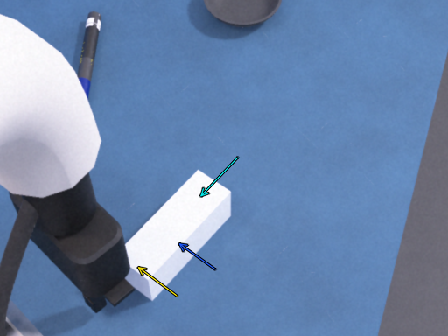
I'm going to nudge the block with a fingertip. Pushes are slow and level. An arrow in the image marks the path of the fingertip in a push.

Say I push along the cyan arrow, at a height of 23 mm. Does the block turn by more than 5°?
No.
